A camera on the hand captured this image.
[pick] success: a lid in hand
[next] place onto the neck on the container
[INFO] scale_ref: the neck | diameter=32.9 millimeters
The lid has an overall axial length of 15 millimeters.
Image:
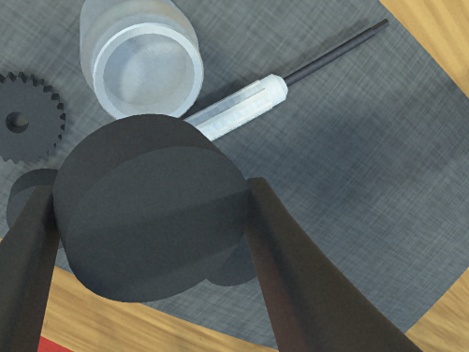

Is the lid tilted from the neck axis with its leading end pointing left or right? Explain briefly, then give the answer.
Leading end at x=138, y=192
10 mm back along its center line: x=154, y=217
If it were straight, that would be at x=144, y=219
The difference has a component of 9.6 px right
At about 4.96 px/mm, that's 9.6 / 4.96 = 1.9 mm
Its tail end leans asin(1.9 / 10) = 11° that way, so its leading end points left
Answer: left
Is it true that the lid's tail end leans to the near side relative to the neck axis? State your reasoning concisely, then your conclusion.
Leading end at x=138, y=192
10 mm back along its center line: x=154, y=217
If it were straight, that would be at x=144, y=219
The difference has a component of 2.0 px to the far side
At about 3.84 px/mm, that's 2.0 / 3.84 = 0.5 mm
Its tail end leans asin(0.5 / 10) = 3° that way, so its leading end points to the near side
Answer: no
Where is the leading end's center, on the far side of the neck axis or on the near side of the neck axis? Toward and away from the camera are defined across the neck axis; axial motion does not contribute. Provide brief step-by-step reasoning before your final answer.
Leading end at x=138, y=192, neck at x=149, y=78
Gap along the axis ≈ 41.8 mm
Pushed straight on, it lands at x=121, y=114
Its miss has a component of 27.3 px to the far side
Scale that way ≈ 3.12 px/mm
Offset = 27.3 / 3.12 = 8.8 mm
Answer: far side
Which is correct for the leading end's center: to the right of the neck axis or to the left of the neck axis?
left
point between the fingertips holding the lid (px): x=151, y=204
